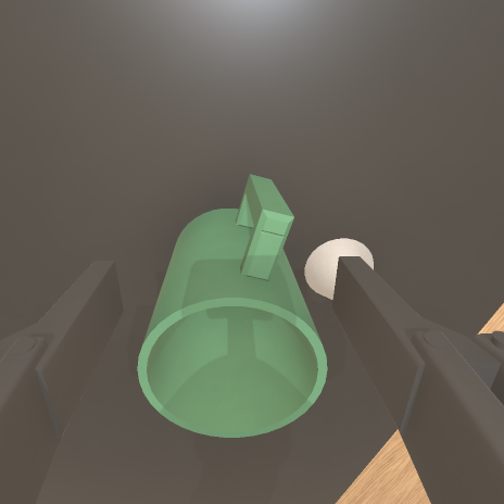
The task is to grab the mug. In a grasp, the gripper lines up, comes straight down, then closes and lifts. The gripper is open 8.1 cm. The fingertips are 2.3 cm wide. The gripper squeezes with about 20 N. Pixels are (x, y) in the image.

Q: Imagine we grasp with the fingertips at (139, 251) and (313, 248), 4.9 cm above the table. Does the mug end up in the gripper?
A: Yes.
